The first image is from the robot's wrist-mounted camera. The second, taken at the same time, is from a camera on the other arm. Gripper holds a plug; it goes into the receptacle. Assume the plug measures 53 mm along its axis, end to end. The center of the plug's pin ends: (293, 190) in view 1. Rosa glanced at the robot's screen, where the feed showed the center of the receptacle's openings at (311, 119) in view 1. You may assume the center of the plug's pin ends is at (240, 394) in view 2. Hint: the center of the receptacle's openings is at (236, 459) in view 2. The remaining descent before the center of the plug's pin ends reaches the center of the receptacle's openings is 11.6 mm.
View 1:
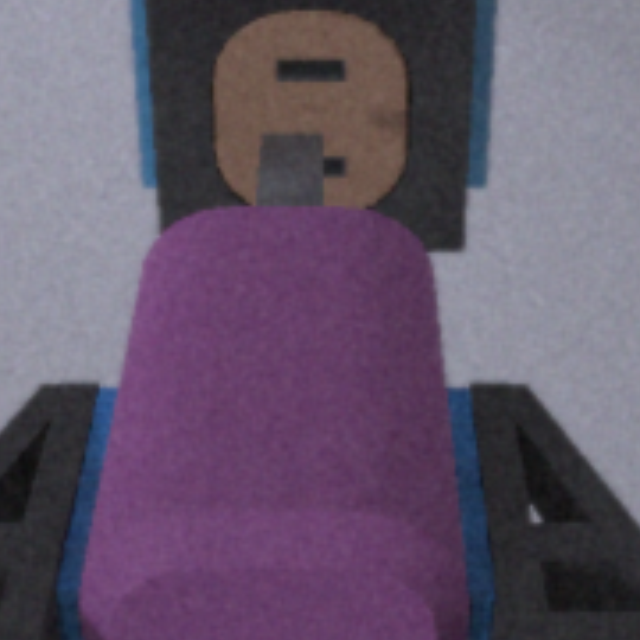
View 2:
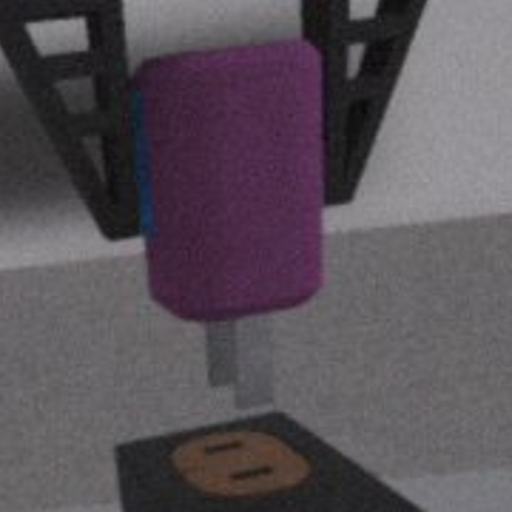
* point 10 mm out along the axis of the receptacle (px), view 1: (309, 173)
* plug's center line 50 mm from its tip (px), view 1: (275, 621)
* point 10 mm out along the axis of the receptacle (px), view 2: (233, 406)
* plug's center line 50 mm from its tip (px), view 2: (223, 74)
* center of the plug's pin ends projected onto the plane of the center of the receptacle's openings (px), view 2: (243, 455)
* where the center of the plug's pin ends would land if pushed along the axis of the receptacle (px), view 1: (296, 127)
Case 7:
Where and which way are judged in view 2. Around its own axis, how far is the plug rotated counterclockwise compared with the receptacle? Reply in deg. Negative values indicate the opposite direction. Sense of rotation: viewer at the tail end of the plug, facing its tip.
0
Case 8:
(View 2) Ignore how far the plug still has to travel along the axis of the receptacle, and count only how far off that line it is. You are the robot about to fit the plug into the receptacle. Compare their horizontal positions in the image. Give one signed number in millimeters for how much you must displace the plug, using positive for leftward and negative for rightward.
+1 mm
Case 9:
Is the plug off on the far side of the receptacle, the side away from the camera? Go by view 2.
Yes
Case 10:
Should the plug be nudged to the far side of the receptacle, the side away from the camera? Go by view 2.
No
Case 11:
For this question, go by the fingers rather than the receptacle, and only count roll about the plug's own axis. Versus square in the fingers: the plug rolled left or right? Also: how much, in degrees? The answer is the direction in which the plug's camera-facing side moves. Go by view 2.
0°
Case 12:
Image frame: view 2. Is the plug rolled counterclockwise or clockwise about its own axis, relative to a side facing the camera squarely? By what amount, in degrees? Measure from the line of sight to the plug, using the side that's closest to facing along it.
counterclockwise, 22°
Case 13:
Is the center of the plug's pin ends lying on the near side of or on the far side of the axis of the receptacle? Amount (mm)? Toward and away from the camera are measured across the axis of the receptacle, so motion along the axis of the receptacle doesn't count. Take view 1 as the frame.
far side, 1 mm
